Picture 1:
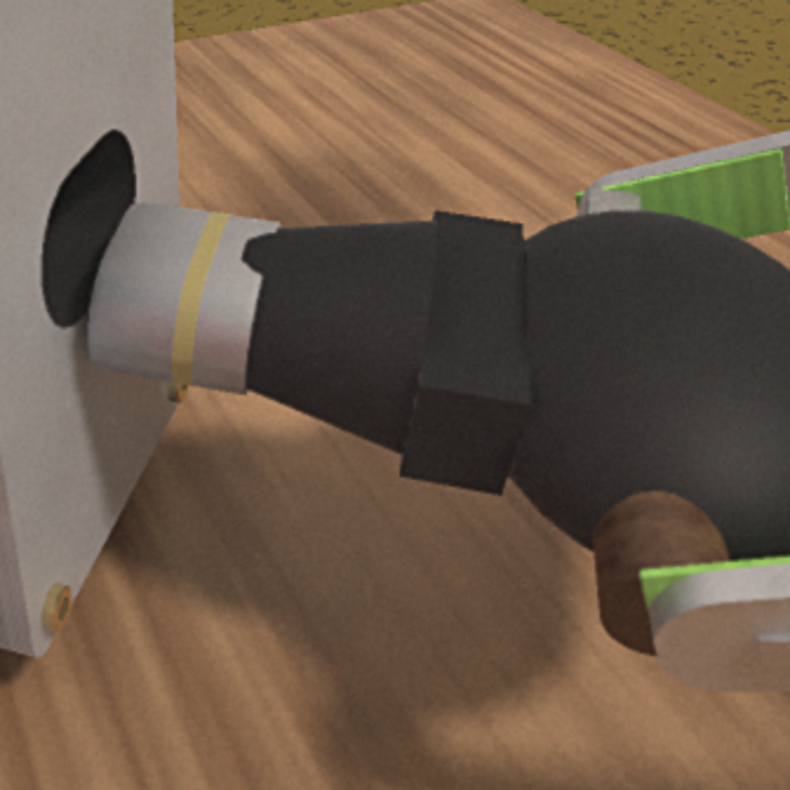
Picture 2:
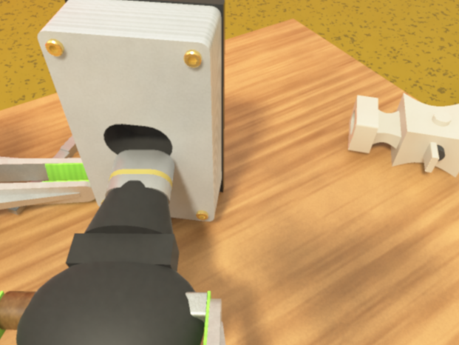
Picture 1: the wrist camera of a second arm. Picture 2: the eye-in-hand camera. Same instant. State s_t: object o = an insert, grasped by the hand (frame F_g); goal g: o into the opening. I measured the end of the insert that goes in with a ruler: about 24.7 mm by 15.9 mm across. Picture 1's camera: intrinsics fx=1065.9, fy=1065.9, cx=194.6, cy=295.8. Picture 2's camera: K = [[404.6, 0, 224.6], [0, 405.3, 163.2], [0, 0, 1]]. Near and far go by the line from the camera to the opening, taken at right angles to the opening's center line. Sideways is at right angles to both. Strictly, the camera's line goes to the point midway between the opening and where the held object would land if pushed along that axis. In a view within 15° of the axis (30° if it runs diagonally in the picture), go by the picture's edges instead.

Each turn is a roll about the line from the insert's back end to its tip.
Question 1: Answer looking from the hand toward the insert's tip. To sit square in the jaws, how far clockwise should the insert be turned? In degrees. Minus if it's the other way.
1
